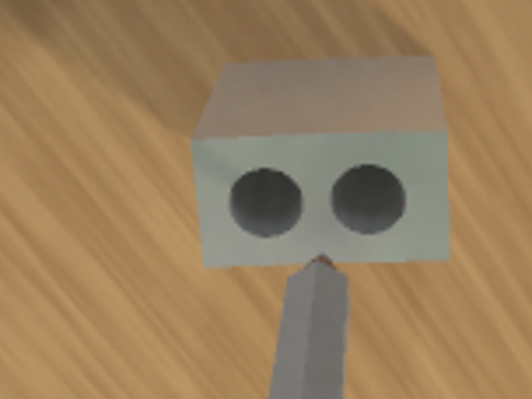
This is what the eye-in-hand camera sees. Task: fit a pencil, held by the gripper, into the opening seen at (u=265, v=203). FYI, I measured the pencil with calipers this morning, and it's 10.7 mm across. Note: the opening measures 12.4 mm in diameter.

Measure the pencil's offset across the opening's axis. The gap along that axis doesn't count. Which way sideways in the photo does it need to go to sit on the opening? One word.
left

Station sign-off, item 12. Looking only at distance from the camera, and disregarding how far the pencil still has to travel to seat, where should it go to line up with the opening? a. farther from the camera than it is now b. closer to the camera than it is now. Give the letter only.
b

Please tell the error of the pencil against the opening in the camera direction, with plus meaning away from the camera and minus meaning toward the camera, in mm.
+6 mm

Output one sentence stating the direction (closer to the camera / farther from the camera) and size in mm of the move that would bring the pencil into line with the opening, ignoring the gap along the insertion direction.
Move it 6 mm closer to the camera.
